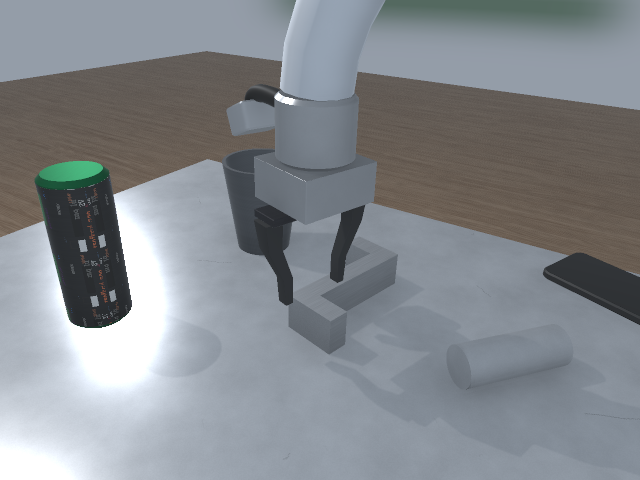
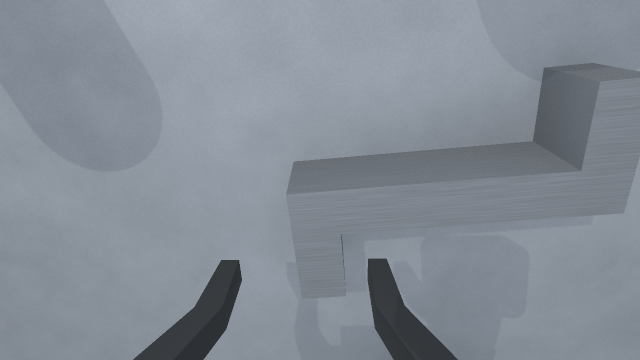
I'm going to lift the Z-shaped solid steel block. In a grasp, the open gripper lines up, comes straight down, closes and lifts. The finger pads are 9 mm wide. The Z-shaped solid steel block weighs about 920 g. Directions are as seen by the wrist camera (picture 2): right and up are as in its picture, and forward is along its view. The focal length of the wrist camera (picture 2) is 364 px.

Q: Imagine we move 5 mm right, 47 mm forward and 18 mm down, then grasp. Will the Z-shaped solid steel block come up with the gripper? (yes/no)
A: no

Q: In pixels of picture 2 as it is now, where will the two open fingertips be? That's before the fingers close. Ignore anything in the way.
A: (270, 283) and (364, 282)

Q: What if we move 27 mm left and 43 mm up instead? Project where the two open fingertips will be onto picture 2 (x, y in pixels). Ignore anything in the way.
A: (166, 151) and (293, 149)

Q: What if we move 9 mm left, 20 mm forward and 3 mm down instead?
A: (229, 264) and (339, 263)
